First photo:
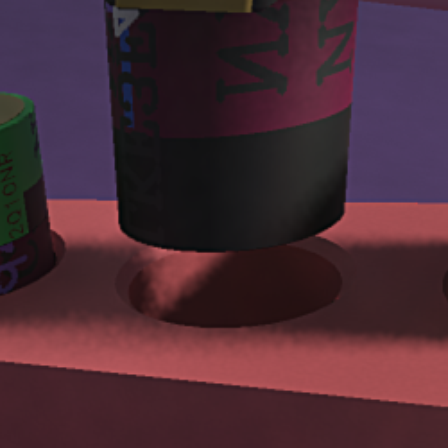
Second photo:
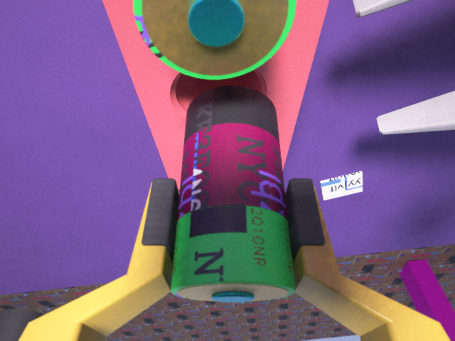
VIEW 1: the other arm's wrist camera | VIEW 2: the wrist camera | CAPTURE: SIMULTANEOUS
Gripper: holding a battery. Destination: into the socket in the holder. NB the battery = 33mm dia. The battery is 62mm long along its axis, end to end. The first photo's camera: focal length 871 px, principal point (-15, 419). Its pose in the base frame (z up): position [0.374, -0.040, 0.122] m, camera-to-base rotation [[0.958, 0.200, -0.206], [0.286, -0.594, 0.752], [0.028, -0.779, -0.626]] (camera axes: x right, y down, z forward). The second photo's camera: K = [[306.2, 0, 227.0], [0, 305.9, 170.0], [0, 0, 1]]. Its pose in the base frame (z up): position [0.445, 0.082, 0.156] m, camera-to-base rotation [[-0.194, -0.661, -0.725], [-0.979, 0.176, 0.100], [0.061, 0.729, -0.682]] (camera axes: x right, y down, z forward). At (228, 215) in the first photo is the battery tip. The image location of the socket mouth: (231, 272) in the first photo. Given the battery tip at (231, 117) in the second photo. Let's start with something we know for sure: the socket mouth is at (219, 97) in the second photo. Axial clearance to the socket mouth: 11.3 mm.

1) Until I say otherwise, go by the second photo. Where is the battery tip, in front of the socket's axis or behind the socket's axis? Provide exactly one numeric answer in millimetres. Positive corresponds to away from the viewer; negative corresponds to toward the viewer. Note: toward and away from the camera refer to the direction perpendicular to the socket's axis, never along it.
-0.4

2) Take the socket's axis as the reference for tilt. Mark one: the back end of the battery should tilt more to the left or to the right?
right

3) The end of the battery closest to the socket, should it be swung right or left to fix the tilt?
It should be swung left.

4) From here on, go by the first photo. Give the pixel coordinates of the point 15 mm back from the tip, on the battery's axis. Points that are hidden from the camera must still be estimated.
(227, 114)

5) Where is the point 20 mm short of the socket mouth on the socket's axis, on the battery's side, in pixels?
(230, 150)

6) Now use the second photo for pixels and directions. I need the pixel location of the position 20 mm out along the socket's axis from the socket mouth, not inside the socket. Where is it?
(222, 138)

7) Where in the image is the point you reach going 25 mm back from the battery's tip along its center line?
(231, 177)

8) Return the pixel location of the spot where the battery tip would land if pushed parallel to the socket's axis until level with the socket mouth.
(229, 95)

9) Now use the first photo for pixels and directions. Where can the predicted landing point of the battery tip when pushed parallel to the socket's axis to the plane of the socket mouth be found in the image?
(229, 283)

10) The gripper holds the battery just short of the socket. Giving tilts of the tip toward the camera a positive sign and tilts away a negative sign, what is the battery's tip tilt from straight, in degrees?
+4°

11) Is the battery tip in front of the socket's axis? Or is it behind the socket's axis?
In front

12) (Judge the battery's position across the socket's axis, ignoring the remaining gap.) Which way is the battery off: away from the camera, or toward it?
toward
